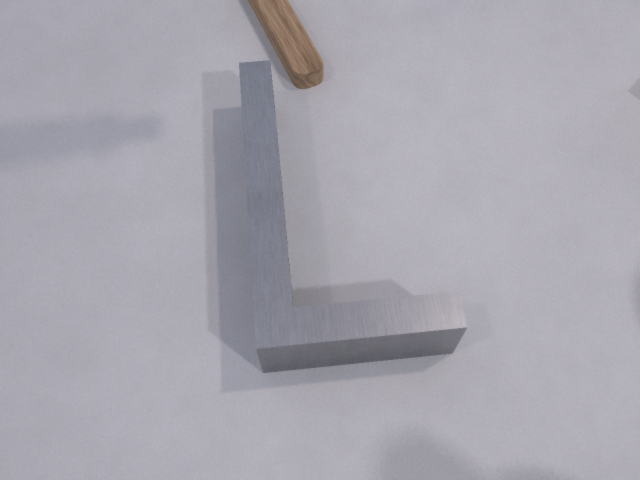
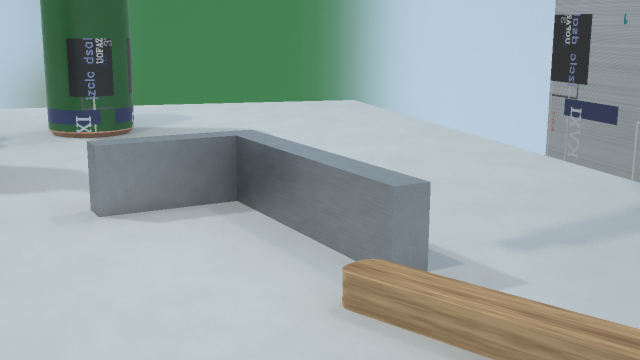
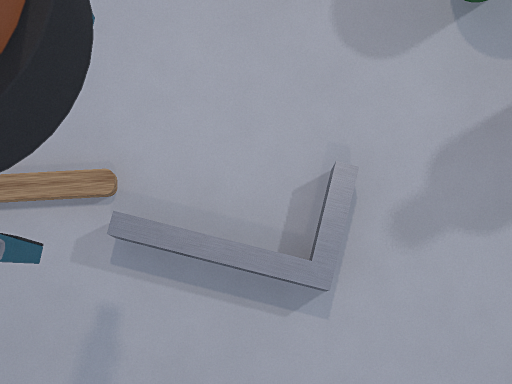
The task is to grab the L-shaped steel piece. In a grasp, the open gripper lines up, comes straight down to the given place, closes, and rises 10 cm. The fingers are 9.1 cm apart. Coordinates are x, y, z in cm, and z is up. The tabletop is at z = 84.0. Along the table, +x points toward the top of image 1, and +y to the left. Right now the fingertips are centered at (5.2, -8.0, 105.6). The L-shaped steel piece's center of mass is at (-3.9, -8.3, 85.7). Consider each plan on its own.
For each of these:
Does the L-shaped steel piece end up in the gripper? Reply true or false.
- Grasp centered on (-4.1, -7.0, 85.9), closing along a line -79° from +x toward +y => true
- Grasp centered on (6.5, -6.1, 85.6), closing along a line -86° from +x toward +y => false
